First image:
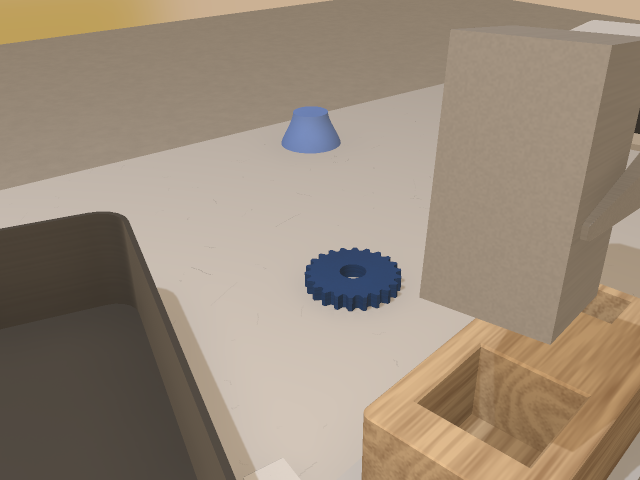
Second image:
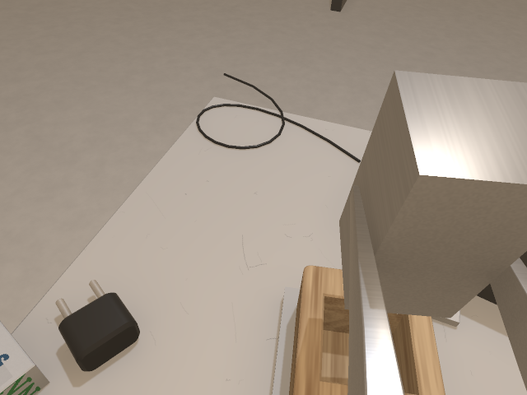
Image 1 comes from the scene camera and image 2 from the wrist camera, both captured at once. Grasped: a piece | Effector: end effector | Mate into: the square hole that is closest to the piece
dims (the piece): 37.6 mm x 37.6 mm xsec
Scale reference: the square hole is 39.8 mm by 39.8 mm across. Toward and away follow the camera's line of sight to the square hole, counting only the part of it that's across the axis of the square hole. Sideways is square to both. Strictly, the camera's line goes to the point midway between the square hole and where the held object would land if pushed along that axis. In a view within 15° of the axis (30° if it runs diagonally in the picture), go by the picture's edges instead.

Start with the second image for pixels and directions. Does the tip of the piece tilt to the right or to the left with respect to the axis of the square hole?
left
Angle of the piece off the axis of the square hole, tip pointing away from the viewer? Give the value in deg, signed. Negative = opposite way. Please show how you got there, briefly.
If it were straight, the piece would be seen about 40° from end-on
It's seen about 35° from end-on
Its tail end leans 40 - 35 = 5° toward the viewer, so its tip points away from the viewer
So: 5
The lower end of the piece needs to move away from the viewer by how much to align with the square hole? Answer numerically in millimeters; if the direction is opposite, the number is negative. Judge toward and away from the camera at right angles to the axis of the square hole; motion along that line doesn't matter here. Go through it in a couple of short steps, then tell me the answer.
The second image: tip at [390, 266], square hole at [368, 340]
The first image: tip at [509, 296], square hole at [502, 398]
Let g be the gap along the axis, d the offset away from the second image's camera, and s the offset to the right in the second image
s ≈ -3.9 mm
In the second image it looks 28.3 mm out along the axis: 0.5 g + 0.87 d + 0.02 s = 28.3
In the first image it looks 28.4 mm out along the axis: 0.76 g - 0.44 d + 0.48 s = 28.4
Solving: g = 44.1 mm, d = 7.3 mm
So: -7.3
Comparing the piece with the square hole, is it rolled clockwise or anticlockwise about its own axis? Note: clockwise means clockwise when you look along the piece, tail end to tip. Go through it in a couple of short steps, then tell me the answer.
Across its tip, its midline runs from [341, 261] to [439, 270]
Matched to the square hole, that would run from [341, 258] to [439, 273]
So it's rolled about 5° anticlockwise
So: anticlockwise
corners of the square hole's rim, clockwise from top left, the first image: [417, 401], [481, 344], [587, 395], [529, 465]
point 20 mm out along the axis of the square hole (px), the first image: [510, 349]
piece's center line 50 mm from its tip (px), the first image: [539, 123]
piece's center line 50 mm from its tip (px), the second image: [444, 182]
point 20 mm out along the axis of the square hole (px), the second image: [378, 317]
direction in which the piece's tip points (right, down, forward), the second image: [-0.07, 0.62, 0.78]
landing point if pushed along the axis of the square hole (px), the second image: [365, 323]
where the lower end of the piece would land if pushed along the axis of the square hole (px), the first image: [491, 412]
